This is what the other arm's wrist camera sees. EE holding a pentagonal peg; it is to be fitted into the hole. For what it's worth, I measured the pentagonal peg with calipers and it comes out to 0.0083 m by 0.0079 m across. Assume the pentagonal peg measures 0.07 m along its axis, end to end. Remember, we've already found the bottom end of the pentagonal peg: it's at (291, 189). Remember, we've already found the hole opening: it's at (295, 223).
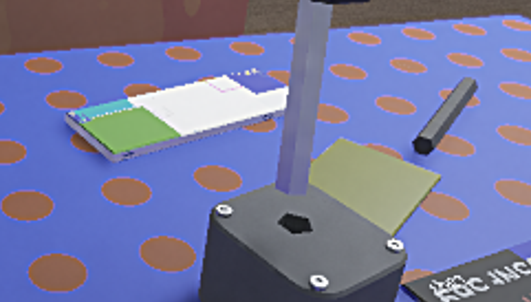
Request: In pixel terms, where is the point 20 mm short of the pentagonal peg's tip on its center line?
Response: (300, 117)

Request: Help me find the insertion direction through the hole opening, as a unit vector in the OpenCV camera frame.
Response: [-0.06, 0.90, 0.43]

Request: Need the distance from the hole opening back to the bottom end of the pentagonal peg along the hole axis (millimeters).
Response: 12.4

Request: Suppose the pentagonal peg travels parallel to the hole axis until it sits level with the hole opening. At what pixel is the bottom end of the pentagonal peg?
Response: (283, 227)

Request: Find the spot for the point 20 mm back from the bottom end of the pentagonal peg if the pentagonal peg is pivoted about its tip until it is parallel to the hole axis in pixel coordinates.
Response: (304, 123)

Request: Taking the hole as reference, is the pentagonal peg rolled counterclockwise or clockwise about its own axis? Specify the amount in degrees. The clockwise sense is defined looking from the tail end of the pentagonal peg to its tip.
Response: Hard to tell from this view: somewhere between 18 degrees clockwise and 13 degrees counterclockwise. I'd look again from closer, or from another side.

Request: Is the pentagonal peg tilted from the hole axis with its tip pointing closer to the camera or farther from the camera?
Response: Closer

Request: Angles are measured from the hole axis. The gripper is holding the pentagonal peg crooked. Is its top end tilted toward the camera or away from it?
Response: away

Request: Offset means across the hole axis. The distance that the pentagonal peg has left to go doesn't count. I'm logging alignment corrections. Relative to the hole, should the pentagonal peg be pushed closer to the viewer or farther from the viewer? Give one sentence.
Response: It should be pushed farther from the viewer.

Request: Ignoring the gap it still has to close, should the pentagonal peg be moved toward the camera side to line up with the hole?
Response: No

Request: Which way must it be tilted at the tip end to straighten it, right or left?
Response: left

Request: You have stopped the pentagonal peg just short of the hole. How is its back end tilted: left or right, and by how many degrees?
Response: Left, 3°
